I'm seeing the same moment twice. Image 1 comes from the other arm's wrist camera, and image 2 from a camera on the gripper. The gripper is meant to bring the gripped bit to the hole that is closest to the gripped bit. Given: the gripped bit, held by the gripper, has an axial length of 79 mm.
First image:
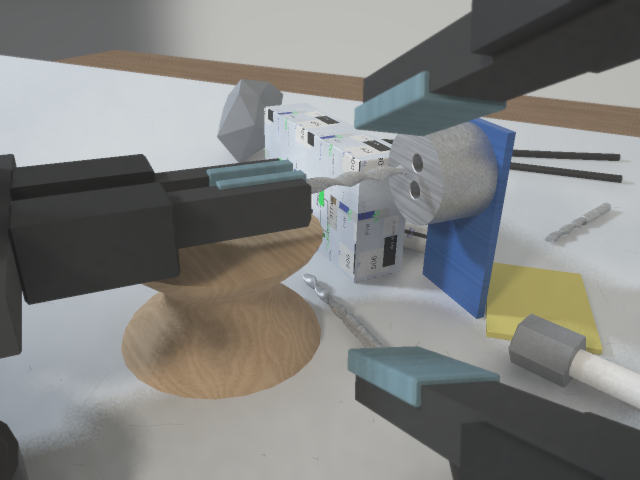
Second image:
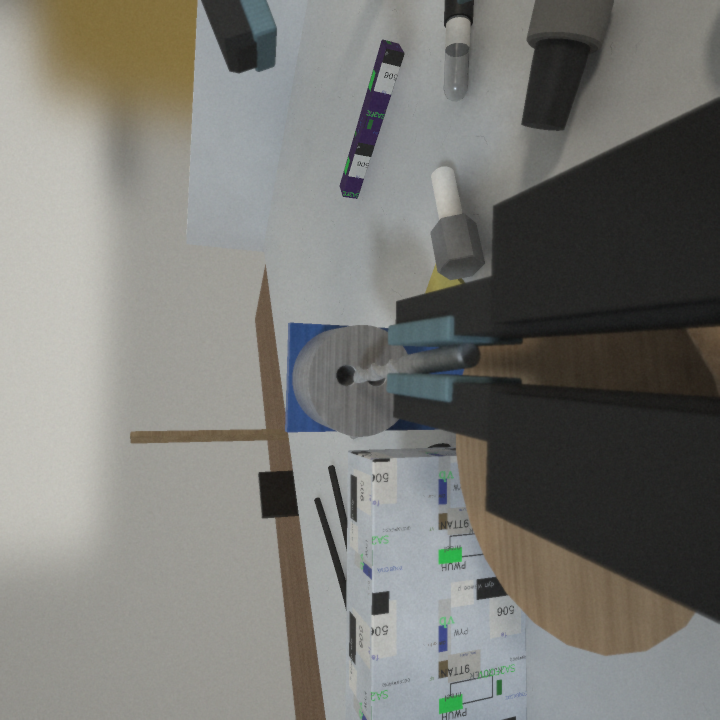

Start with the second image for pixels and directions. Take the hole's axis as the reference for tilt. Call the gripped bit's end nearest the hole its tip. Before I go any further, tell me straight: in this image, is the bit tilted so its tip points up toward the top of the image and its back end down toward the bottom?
No

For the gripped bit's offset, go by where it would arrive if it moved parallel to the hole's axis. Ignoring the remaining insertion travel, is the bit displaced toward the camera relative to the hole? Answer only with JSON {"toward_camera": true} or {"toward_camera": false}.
{"toward_camera": false}
